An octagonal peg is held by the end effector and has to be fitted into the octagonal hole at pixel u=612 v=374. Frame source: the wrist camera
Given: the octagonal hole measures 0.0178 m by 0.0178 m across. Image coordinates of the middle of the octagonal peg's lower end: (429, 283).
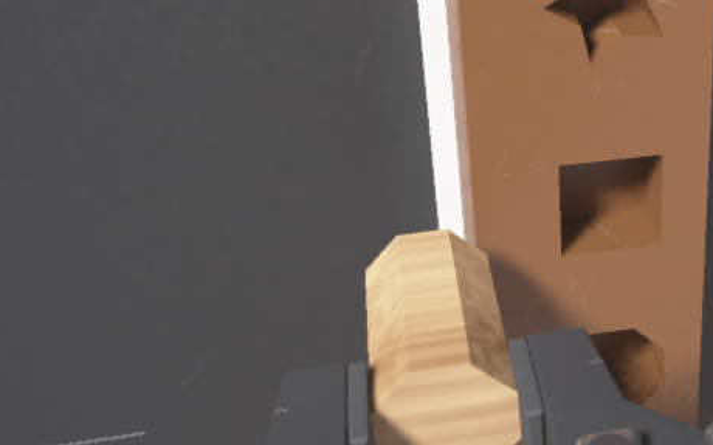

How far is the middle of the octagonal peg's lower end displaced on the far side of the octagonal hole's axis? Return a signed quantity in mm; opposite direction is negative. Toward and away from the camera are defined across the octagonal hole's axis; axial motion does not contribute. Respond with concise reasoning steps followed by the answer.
Tip at (429, 283), octagonal hole at (612, 374)
Gap along the axis ≈ 8.5 mm
Pushed straight in, it lands at (425, 251)
Its miss has a component of 166.3 px closer to the camera
Scale that way ≈ 5.14 px/mm
Offset = 166.3 / 5.14 = 32.4 mm
Final answer: -32.4
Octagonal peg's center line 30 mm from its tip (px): (447, 423)
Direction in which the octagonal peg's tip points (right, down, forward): [-0.19, -0.46, 0.87]
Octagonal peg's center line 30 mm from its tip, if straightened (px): (447, 423)
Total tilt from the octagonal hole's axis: 0°
